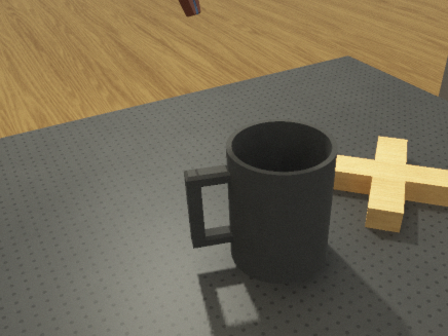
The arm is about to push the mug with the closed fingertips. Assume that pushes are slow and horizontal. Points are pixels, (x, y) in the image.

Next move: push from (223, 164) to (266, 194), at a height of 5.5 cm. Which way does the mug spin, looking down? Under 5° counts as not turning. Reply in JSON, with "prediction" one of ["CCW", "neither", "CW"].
{"prediction": "CCW"}
